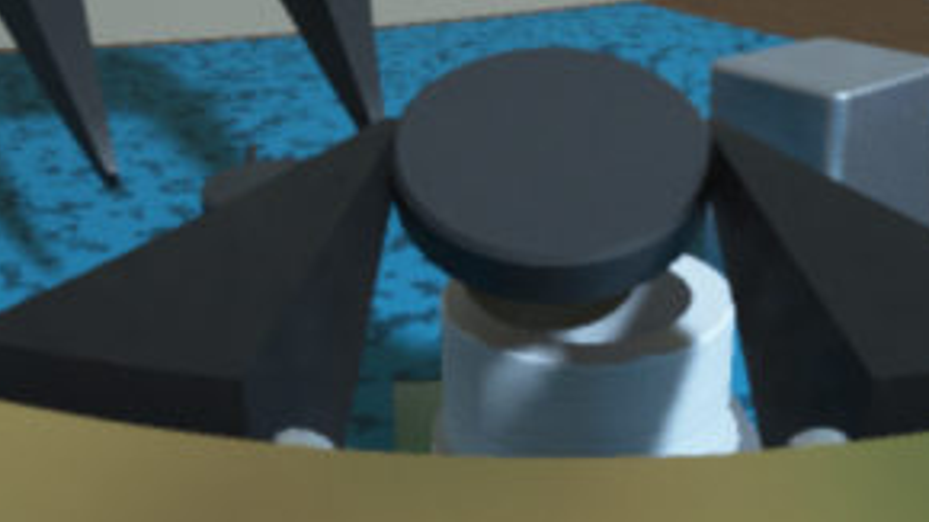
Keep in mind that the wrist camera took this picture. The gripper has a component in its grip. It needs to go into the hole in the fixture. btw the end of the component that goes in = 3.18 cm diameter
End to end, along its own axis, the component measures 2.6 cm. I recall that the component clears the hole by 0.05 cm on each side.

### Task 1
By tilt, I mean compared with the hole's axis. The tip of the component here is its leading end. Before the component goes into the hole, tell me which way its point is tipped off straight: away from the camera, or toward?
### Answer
Away
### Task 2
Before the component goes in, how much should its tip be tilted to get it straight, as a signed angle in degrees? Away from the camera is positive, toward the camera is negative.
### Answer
-25°
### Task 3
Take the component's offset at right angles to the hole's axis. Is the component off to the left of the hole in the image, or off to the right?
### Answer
It's off to the left.
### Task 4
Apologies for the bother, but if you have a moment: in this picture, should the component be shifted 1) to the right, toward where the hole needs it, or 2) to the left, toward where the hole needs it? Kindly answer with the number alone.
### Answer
1
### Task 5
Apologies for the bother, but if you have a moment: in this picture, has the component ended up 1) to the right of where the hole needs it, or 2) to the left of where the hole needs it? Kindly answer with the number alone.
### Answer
2
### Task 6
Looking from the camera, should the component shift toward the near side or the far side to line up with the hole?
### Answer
Far side
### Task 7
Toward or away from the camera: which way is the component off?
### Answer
Toward the camera
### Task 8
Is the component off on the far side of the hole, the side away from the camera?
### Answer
No
